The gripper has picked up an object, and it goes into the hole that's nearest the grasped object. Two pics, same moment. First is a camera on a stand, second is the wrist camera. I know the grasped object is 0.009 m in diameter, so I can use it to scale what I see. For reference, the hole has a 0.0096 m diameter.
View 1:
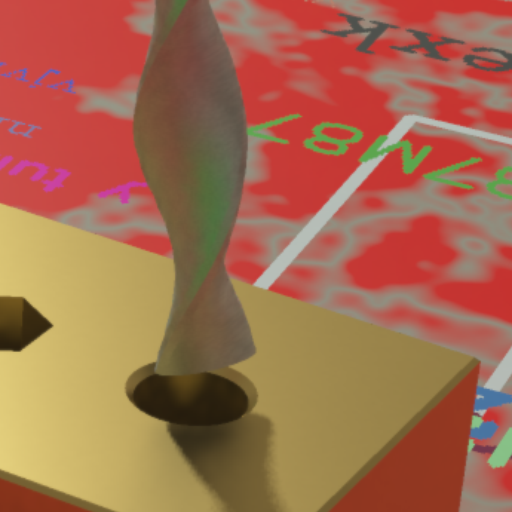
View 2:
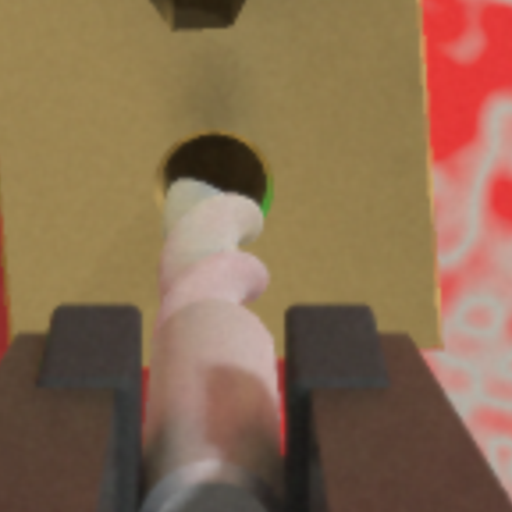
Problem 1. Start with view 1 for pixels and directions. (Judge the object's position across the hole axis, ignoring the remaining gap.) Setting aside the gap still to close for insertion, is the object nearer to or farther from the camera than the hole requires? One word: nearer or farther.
nearer

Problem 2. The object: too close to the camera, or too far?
Too close

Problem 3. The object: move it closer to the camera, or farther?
Farther

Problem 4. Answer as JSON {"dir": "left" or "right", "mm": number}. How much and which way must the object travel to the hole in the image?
{"dir": "left", "mm": 1}

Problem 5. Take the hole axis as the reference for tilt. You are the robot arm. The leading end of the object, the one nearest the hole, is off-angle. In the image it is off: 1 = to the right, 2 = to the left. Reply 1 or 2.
1

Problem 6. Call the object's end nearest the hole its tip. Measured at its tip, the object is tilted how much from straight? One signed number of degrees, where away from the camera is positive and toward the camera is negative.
-5°
